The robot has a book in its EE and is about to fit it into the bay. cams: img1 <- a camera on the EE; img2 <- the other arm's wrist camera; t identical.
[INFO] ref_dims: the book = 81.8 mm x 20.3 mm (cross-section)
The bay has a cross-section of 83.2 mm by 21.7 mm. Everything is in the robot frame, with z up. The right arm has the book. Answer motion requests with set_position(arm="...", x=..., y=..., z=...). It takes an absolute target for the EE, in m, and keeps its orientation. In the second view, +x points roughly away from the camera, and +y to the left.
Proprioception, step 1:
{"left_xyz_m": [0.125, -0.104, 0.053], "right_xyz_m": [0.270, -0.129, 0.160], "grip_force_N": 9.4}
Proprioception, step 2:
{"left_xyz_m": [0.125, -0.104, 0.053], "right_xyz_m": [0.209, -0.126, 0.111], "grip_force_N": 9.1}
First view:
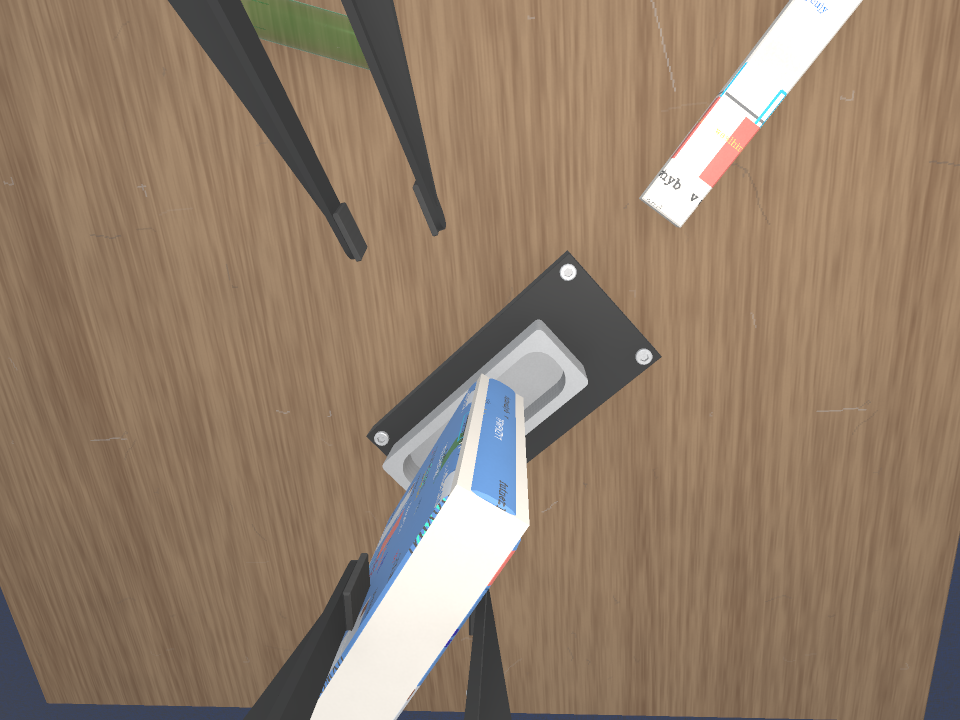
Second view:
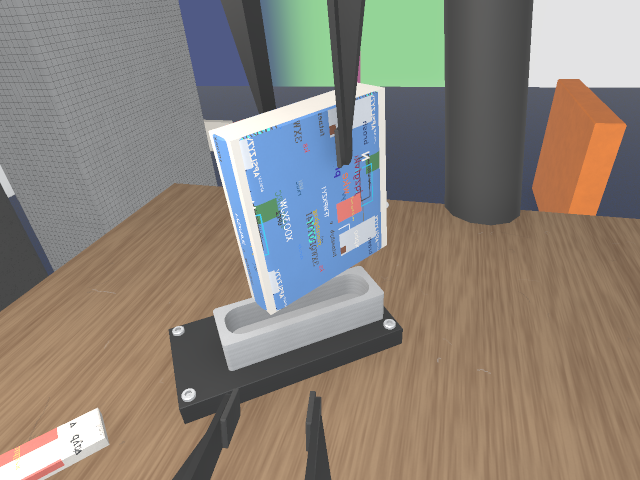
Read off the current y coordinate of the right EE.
-0.126 m
